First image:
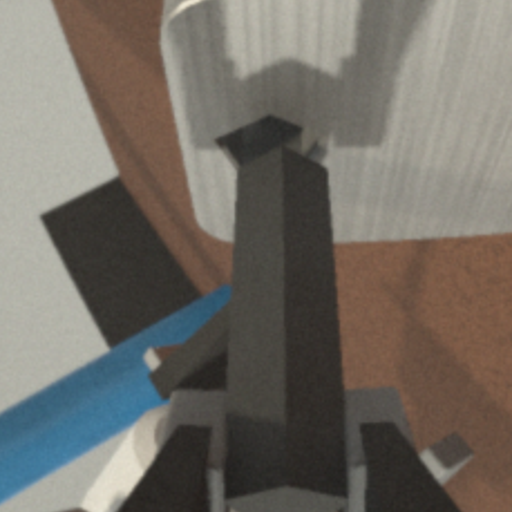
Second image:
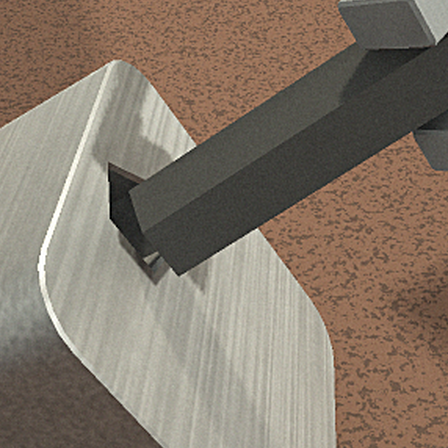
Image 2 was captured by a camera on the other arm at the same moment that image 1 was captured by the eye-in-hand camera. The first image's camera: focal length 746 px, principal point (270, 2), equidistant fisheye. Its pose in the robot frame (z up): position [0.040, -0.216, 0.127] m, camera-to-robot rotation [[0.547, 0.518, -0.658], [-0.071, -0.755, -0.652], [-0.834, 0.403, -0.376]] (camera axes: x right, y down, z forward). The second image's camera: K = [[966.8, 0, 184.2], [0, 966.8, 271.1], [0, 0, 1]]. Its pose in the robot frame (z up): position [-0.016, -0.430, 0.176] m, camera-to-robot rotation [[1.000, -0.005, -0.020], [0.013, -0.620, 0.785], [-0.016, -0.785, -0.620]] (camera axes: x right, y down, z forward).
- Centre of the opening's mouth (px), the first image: (271, 149)
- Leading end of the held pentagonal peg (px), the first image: (282, 178)
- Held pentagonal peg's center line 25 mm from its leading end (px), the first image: (284, 305)
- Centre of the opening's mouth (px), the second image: (140, 216)
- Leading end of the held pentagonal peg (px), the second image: (158, 234)
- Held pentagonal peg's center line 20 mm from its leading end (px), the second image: (273, 160)
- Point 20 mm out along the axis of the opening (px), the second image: (253, 158)
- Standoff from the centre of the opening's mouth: 3 mm
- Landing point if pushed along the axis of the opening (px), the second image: (142, 241)
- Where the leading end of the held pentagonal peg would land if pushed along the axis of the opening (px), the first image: (282, 164)
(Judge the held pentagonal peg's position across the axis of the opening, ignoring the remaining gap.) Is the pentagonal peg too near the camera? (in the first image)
No
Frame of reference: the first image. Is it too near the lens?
No
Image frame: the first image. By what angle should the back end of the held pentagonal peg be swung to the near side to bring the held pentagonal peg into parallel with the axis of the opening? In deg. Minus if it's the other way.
-13
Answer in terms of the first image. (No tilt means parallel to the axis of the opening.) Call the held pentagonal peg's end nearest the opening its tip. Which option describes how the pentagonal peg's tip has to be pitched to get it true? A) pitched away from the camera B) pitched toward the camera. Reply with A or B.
B
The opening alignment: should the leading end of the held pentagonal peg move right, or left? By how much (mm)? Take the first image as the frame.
Left, 2 mm
